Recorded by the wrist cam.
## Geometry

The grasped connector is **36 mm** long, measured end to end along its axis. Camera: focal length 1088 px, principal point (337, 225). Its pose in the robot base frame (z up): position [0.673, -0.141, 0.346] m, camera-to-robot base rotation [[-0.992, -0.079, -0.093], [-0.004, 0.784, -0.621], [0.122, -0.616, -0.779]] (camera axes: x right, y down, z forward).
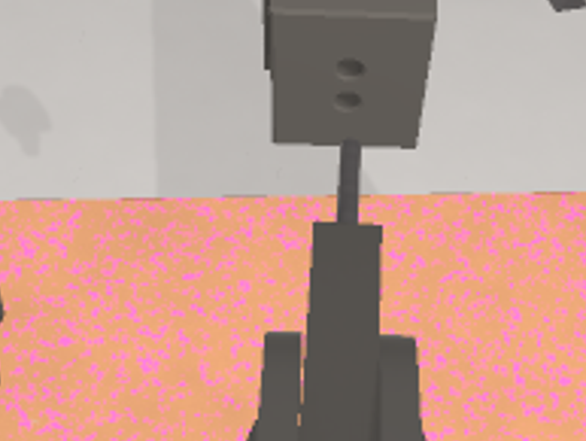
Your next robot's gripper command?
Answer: It's lined up and straight, so guide it straight in.

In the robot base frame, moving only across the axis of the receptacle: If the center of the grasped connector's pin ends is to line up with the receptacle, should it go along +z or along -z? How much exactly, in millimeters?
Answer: 0.0 mm

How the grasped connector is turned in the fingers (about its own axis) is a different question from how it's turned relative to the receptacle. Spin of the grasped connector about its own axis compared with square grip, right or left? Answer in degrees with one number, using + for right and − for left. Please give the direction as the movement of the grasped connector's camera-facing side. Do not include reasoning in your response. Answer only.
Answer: 0.1

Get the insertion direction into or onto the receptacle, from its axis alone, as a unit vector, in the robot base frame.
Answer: [0.00, -1.00, 0.09]

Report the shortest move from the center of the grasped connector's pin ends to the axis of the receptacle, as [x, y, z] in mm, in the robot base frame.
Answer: [0.2, 0.0, 0.0]

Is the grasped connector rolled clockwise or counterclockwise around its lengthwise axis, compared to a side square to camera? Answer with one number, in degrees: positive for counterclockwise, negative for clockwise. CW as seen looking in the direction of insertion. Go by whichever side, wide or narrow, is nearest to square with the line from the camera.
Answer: -1.1
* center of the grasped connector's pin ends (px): (349, 160)
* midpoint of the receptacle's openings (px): (348, 86)
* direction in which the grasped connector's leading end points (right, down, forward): [0.04, -0.84, 0.55]
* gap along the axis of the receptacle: 9.4 mm
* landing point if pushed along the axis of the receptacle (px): (350, 86)
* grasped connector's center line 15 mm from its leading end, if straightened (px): (348, 294)
